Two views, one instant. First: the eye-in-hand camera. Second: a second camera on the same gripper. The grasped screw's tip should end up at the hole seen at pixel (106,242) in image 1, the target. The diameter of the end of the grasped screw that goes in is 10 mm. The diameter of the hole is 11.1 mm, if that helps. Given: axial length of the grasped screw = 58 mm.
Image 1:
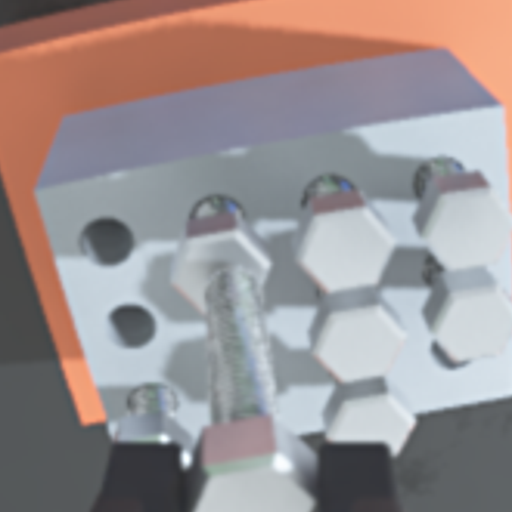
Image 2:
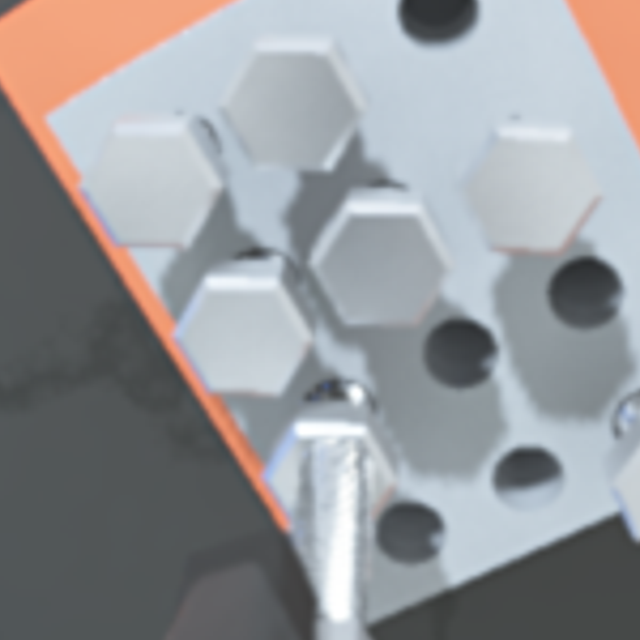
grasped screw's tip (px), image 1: [233, 290]
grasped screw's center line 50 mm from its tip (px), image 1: [248, 470]
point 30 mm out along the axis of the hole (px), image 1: [94, 317]
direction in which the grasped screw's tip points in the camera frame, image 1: [-0.09, -0.56, 0.82]
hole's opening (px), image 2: [410, 533]
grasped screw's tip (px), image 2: [336, 471]
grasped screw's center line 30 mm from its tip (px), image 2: [321, 587]
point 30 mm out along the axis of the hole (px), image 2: [409, 637]
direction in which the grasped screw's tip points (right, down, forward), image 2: [0.03, -0.49, 0.87]
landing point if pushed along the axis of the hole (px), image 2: [346, 397]
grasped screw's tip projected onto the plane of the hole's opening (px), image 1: [228, 229]

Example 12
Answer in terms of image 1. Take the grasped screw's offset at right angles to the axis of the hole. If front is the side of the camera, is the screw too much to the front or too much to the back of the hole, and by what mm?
Too much to the front, 4.1 mm.

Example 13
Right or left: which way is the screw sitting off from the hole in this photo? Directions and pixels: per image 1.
right

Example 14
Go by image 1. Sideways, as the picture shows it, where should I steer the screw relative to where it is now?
Further left

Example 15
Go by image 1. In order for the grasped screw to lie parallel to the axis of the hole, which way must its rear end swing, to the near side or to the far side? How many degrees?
0.0°
